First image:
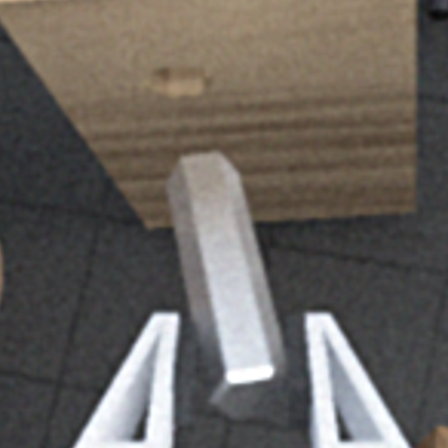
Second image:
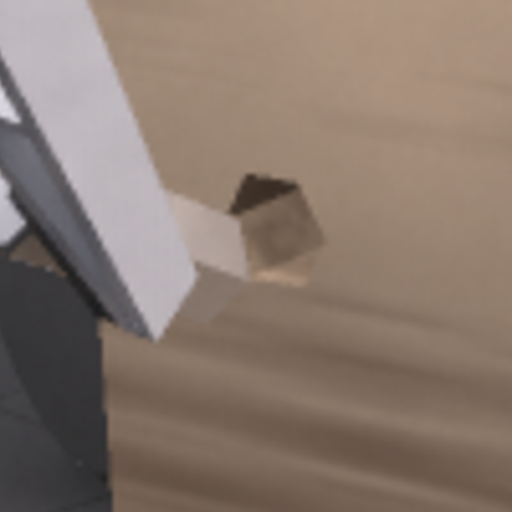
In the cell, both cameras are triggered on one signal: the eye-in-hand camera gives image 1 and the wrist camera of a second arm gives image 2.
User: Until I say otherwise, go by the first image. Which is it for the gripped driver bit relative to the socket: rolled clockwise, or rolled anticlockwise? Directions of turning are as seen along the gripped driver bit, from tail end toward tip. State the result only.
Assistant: clockwise
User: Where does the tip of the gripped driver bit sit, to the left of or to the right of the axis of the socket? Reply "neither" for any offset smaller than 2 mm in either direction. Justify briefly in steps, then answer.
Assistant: Tip at (201, 175), socket at (179, 81)
Gap along the axis ≈ 14.1 mm
Pushed straight in, it lands at (201, 74)
Its miss has a component of 21.2 px to the right
Scale that way ≈ 7.57 px/mm
Offset = 21.2 / 7.57 = 2.8 mm
Answer: right
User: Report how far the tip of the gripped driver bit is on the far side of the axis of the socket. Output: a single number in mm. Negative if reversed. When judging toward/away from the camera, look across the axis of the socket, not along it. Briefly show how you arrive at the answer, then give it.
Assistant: The first image: tip at (201, 175), socket at (179, 81)
The second image: tip at (197, 264), socket at (274, 230)
Let g be the gap along the axis, d the offset away from the first image's camera, and s the offset to the right in the first image
s ≈ 2.8 mm
In the first image it looks 11.7 mm out along the axis: 0.9 g + 0.44 d = 11.7
In the second image it looks 0.0 mm across the axis (down is positive): 0.78 d + 0.62 s = 0.0
Solving: g = 14.1 mm, d = -2.2 mm
Answer: -2.2
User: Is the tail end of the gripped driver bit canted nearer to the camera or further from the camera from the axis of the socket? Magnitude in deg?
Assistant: 28° nearer
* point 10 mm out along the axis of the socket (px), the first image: (179, 152)
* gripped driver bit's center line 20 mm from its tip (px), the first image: (227, 287)
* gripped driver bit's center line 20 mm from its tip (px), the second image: (91, 223)
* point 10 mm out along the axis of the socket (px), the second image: (197, 263)
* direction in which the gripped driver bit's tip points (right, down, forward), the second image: [0.17, -0.01, 0.99]
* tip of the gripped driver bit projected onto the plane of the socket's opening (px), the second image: (306, 217)
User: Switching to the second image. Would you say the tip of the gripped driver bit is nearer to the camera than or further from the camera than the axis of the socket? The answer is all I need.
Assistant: nearer
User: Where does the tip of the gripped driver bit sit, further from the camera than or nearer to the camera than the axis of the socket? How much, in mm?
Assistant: 3.5 mm nearer
